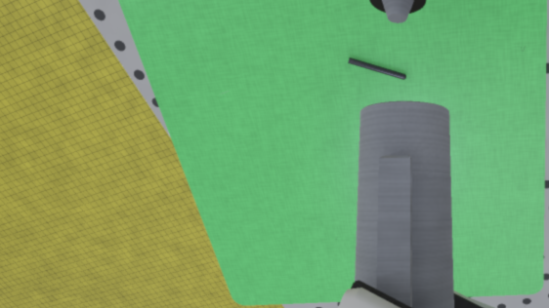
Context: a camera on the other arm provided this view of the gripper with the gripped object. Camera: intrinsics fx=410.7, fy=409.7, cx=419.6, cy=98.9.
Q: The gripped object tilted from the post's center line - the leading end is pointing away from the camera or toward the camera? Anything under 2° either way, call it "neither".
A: Toward

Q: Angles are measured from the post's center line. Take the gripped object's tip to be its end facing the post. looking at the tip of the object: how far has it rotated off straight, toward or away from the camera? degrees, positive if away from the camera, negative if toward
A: -4°

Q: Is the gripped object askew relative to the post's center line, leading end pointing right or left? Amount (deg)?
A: Left, 1°

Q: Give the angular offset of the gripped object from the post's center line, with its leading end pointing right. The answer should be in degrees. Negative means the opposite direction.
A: -1

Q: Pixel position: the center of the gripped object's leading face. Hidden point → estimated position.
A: (405, 111)

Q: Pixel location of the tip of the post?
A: (397, 18)

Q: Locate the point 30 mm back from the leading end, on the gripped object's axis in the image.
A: (404, 260)

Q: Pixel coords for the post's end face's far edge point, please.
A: (397, 23)

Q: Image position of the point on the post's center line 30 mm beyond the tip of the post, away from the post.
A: (393, 147)

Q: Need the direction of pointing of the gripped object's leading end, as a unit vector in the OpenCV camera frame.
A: [0.00, -0.97, 0.25]

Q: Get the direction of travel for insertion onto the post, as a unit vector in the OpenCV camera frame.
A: [0.01, -0.95, 0.32]

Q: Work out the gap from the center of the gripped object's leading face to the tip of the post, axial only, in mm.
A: 22.0 mm

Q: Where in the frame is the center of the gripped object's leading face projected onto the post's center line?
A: (394, 110)

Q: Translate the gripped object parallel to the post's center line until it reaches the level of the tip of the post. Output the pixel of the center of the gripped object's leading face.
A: (407, 20)
